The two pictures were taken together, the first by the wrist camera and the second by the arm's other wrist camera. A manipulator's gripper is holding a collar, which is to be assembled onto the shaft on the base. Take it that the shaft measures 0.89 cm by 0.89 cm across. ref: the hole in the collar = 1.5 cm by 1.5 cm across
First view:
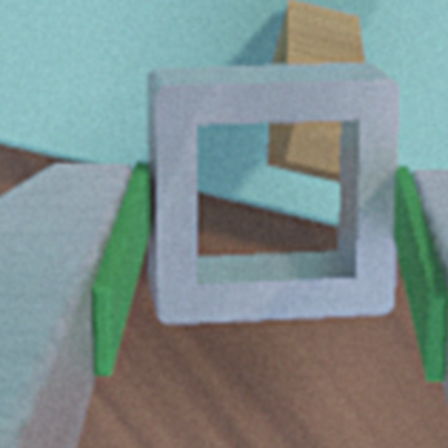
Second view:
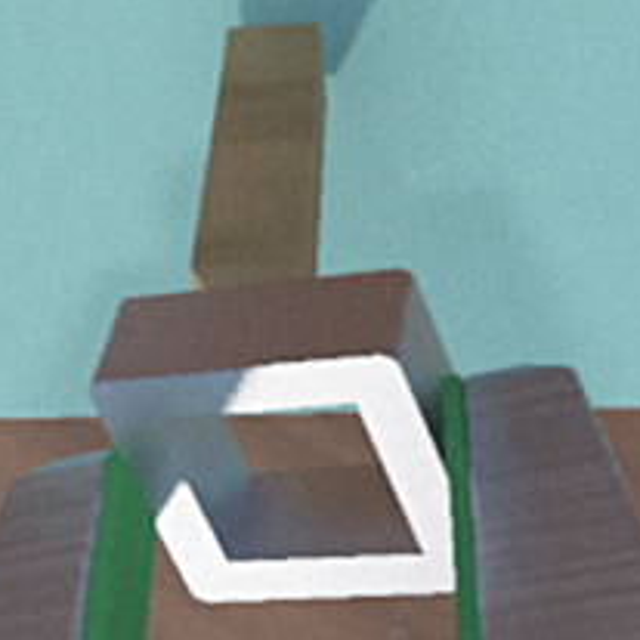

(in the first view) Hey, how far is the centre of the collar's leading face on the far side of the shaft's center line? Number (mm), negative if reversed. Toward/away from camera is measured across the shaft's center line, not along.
+0.5
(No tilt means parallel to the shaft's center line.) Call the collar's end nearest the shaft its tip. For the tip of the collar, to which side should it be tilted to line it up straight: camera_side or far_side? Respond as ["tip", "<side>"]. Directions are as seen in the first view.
["tip", "camera_side"]
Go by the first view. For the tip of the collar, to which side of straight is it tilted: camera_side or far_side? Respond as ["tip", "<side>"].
["tip", "far_side"]
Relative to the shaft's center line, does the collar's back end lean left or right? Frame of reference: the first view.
Right
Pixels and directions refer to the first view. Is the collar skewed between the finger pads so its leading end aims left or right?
Left
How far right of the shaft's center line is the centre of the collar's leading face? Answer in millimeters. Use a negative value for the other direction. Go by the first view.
-5.6
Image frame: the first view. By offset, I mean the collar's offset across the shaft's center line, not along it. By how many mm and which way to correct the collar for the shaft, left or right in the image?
5.6 mm right
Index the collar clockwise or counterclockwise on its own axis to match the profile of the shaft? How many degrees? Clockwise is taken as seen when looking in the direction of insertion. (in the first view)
Clockwise, 13°
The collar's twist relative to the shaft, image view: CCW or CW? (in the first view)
CCW
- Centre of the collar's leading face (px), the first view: (263, 179)
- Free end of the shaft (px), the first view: (319, 140)
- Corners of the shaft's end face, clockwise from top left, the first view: (299, 107), (354, 121), (339, 173), (284, 160)
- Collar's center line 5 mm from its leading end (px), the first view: (271, 192)
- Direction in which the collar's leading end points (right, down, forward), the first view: [-0.14, -0.26, 0.96]
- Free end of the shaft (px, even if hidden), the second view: (250, 323)
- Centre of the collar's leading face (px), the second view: (310, 393)
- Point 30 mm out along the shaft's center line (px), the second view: (219, 620)
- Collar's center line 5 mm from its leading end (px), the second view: (298, 447)
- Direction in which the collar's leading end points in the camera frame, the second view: [0.25, -0.54, 0.80]
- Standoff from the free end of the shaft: 10.6 mm
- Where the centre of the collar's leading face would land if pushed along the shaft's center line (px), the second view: (316, 302)
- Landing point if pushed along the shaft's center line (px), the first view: (264, 145)
